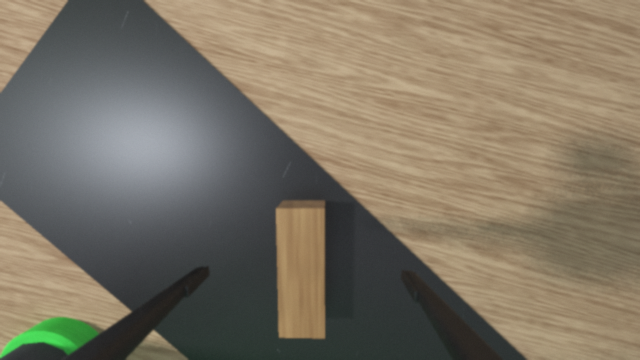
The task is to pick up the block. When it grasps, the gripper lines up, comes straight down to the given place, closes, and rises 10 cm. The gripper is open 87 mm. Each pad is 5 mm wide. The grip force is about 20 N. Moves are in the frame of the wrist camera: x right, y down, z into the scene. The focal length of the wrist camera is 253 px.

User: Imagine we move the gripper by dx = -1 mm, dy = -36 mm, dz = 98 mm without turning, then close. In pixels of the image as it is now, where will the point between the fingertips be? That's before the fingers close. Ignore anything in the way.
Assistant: (310, 187)

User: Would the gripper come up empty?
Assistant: Yes

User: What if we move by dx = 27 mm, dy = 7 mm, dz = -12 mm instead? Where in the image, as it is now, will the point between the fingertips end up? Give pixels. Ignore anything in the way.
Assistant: (367, 300)

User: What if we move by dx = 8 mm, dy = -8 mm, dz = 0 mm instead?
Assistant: (321, 254)

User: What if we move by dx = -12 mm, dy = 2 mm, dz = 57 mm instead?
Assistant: (292, 244)

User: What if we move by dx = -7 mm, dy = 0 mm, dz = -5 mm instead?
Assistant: (288, 276)
